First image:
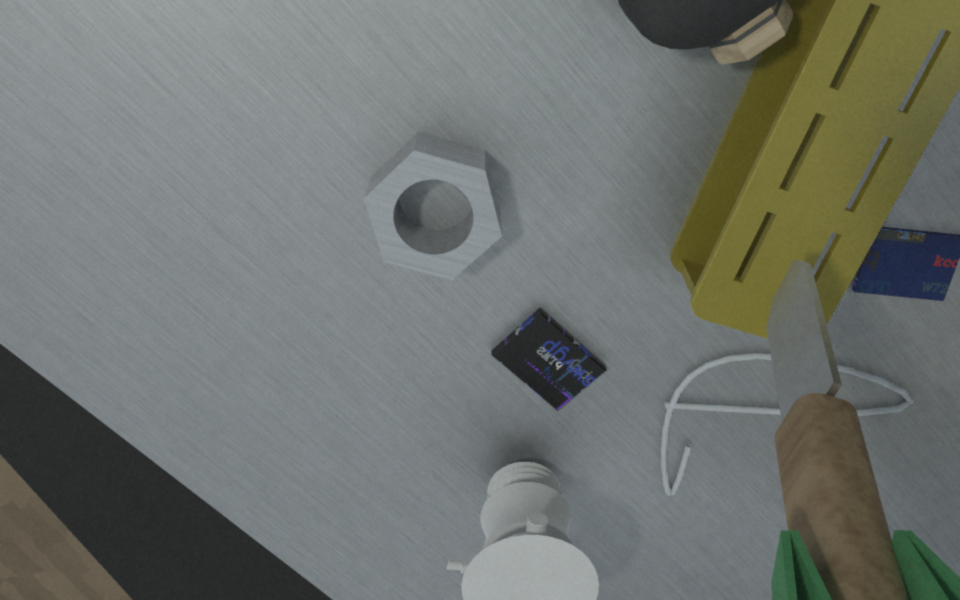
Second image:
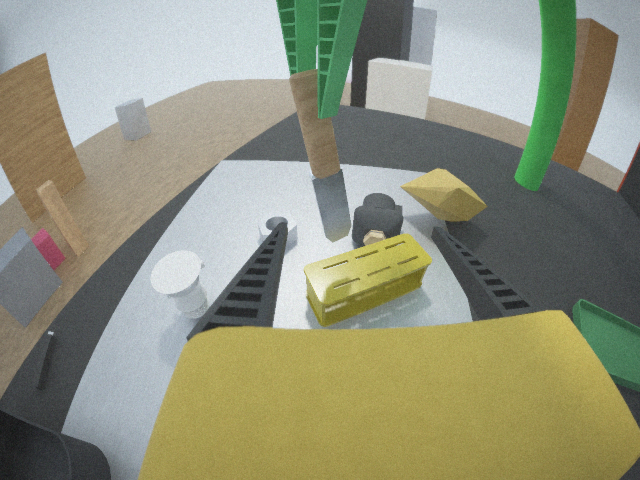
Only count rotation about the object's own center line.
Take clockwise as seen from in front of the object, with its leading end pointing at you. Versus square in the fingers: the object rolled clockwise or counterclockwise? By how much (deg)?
14.5 degrees counterclockwise
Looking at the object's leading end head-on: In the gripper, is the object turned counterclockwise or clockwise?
Counterclockwise
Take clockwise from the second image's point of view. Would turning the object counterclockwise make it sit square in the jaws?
Yes
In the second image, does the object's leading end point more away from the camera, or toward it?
Away
